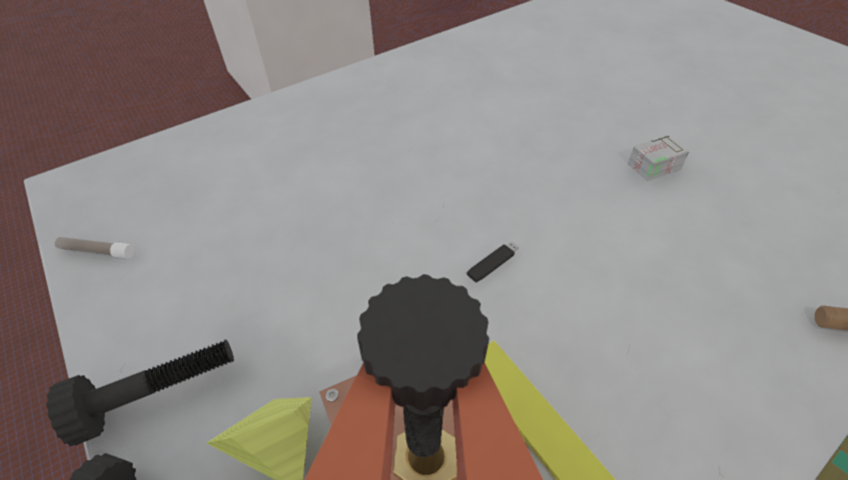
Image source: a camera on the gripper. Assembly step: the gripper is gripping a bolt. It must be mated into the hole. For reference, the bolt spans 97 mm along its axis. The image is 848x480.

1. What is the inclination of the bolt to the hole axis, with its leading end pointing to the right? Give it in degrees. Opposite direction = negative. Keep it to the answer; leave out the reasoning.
-1.3

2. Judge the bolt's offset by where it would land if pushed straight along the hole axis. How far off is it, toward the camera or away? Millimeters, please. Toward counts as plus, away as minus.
-2.2 mm

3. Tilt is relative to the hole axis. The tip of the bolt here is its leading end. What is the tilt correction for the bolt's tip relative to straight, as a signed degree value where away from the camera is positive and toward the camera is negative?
-2.7°

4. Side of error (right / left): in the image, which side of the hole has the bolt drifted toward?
Left
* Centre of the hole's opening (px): (426, 454)
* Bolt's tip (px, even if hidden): (423, 439)
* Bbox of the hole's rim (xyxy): [407, 436, 444, 474]
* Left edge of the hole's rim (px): (407, 456)
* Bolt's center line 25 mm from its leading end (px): (423, 418)
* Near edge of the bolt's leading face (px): (424, 456)
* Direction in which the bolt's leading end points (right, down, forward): [0.00, 0.64, 0.77]
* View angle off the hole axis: 19.2 degrees
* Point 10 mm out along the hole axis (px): (425, 446)
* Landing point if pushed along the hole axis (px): (424, 450)
